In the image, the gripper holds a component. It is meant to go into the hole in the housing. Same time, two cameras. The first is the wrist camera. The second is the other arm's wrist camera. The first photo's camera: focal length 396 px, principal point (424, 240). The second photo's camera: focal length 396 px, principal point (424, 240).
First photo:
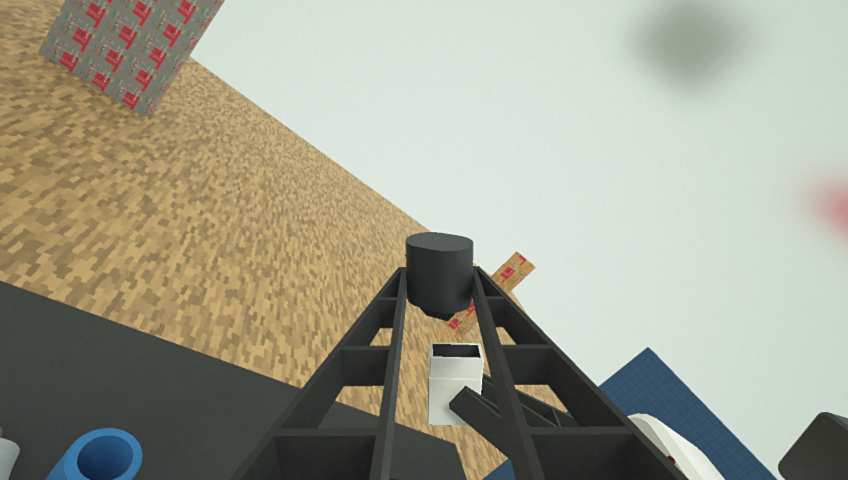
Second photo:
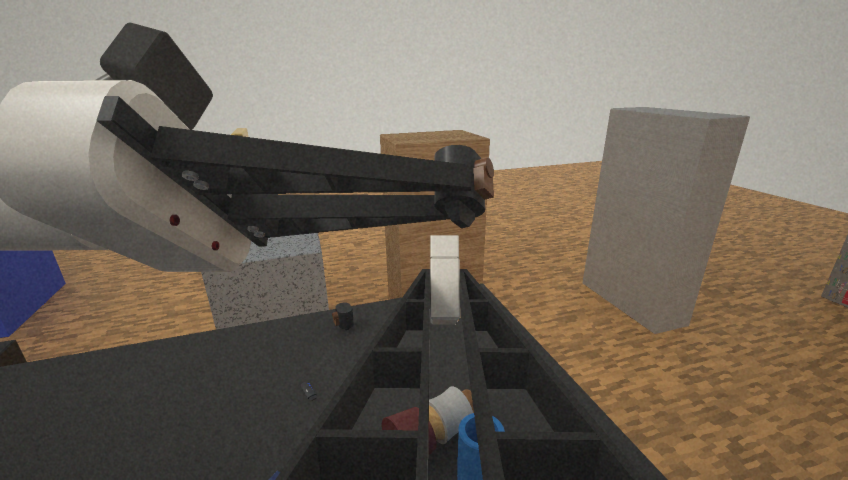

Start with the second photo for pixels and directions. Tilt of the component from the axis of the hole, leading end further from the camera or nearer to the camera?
nearer
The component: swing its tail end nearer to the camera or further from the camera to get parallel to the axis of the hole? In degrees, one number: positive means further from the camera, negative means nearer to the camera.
-2
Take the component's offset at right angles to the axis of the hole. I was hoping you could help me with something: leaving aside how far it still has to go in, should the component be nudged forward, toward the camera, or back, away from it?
forward
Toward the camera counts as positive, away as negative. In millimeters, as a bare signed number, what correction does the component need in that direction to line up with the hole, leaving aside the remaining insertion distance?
7.8
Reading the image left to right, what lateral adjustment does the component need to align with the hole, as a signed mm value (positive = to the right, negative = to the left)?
-7.7 mm
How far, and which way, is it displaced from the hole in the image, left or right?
7.7 mm right
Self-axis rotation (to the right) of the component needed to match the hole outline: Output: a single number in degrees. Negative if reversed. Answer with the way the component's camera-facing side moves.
29
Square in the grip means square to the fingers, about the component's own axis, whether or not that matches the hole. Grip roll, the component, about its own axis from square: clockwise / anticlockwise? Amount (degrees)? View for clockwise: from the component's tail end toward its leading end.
29 deg clockwise
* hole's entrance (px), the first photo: (456, 350)
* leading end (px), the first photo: (439, 316)
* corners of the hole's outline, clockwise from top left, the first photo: (432, 343), (477, 345), (480, 357), (432, 356)
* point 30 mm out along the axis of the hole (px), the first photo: (460, 285)
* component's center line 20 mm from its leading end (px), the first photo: (439, 273)
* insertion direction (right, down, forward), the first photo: [-0.03, 0.95, 0.31]
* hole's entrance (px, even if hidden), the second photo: (443, 243)
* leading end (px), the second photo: (460, 224)
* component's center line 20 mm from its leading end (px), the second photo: (459, 186)
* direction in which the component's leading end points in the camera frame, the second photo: [-0.01, 0.94, -0.34]
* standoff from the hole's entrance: 11.4 mm
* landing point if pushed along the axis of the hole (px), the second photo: (461, 247)
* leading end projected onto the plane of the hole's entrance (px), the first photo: (438, 339)
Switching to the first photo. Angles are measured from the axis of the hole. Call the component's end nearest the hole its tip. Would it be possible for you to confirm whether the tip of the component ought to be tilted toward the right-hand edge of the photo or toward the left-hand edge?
It ought to be tilted toward the left-hand edge.
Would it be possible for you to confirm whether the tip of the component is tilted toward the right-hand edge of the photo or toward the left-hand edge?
It is tilted toward the right-hand edge.
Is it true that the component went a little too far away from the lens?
Yes
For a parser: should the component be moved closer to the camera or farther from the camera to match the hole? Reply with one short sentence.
It should be moved closer to the camera.
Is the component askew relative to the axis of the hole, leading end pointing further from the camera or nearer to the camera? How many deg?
0 deg
